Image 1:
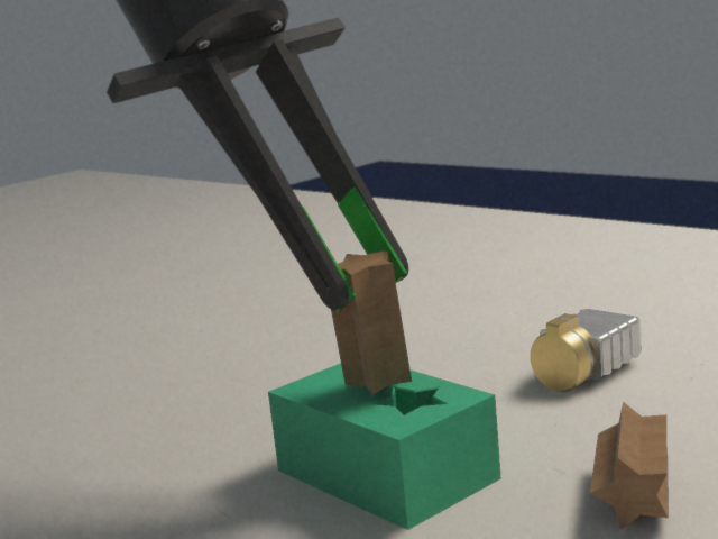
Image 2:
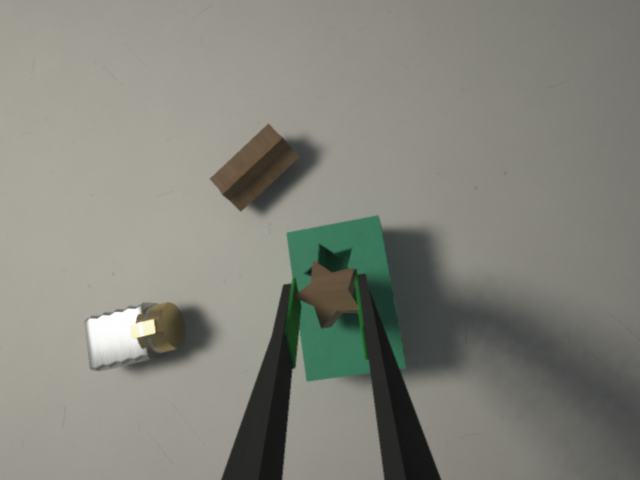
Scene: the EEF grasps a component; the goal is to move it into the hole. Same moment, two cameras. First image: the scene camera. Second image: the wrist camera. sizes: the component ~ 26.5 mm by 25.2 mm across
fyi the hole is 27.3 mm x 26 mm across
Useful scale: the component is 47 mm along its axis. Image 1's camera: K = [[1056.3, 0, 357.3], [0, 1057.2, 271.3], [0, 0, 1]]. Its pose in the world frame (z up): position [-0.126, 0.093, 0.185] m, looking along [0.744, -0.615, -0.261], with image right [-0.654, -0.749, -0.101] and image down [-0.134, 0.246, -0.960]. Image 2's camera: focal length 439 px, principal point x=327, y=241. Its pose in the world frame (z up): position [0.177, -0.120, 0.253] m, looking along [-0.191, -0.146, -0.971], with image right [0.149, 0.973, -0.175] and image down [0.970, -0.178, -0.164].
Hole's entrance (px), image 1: x=410, y=399
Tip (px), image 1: x=380, y=378
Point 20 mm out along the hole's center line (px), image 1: x=406, y=348
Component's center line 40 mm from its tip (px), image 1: x=363, y=281
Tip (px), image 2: x=336, y=298
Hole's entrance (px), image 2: x=332, y=268
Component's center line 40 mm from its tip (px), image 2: x=329, y=293
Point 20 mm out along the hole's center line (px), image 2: x=325, y=264
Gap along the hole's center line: 5 mm
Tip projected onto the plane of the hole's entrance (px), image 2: x=337, y=299
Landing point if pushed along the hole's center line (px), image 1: x=382, y=390

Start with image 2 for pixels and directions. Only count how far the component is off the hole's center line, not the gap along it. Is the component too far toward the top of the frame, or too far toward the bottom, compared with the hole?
Too far toward the bottom

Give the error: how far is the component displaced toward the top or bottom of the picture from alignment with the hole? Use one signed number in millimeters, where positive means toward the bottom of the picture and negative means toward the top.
+15 mm

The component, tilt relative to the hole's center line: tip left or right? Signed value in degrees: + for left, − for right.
5
